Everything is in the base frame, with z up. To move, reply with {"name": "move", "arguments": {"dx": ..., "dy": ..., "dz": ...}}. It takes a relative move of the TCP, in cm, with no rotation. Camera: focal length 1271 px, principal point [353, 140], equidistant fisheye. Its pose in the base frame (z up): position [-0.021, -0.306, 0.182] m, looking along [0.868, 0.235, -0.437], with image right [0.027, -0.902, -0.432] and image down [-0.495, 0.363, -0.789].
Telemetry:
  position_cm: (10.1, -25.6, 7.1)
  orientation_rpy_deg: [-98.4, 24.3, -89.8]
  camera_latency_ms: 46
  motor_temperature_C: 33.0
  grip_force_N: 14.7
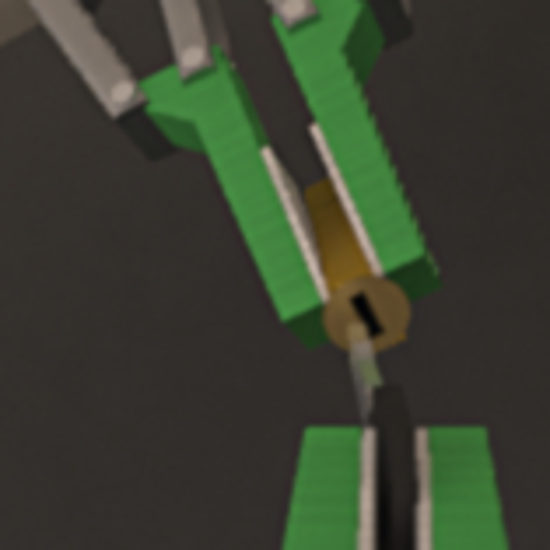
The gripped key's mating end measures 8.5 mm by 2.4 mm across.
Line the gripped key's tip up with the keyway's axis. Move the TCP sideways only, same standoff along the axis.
{"name": "move", "arguments": {"dx": 0.0, "dy": -0.2, "dz": -0.2}}
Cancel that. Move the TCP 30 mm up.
{"name": "move", "arguments": {"dx": 0.0, "dy": 0.0, "dz": 3.0}}
